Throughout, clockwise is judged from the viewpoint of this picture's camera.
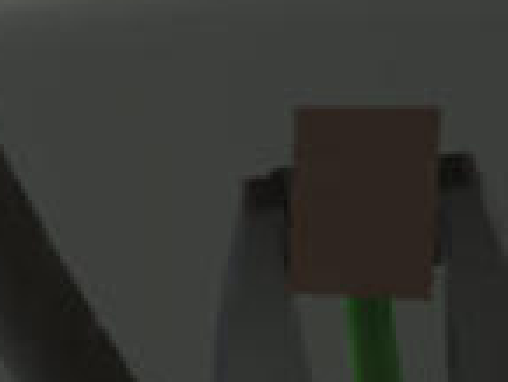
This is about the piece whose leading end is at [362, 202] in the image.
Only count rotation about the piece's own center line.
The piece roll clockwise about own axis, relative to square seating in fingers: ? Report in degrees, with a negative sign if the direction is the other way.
9
